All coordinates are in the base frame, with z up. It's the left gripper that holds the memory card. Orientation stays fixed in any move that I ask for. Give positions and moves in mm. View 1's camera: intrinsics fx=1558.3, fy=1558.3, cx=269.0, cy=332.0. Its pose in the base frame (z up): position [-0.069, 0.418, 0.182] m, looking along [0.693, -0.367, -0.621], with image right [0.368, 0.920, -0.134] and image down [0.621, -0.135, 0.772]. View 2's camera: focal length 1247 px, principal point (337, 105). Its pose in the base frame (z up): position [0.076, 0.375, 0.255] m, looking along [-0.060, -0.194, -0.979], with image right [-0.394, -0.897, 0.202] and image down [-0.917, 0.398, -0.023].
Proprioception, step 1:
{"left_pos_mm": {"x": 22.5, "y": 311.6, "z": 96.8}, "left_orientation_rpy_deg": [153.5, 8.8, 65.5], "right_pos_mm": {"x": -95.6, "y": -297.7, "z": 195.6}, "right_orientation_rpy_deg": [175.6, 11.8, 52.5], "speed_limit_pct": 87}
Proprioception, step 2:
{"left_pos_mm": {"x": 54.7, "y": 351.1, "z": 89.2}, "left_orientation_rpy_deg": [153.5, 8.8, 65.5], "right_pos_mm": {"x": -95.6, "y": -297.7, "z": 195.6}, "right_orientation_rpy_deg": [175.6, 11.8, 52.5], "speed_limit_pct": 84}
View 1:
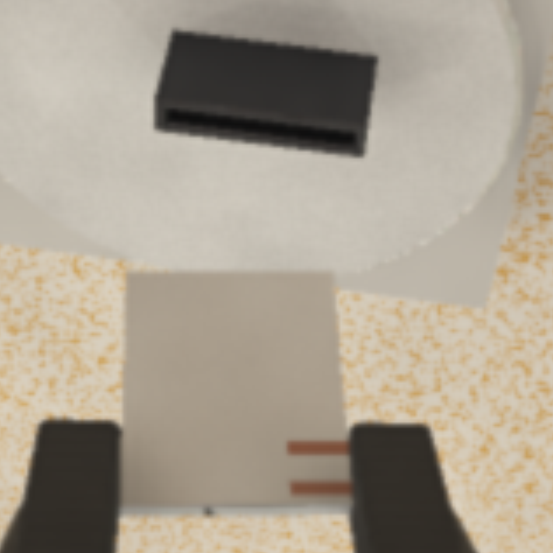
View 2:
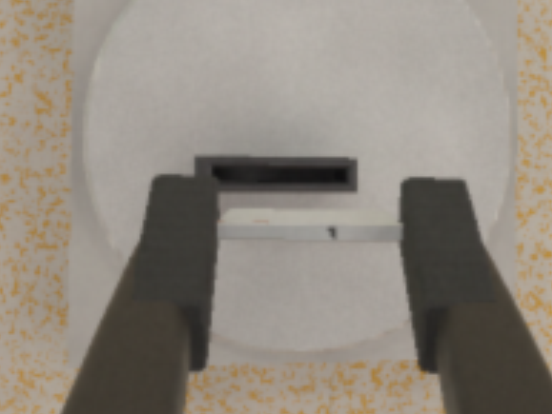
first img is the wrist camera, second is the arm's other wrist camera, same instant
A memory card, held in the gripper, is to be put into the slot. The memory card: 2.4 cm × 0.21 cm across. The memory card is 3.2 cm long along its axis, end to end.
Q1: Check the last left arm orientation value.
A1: [153.5, 8.8, 65.5]

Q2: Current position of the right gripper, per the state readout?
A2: {"x": -95.6, "y": -297.7, "z": 195.6}
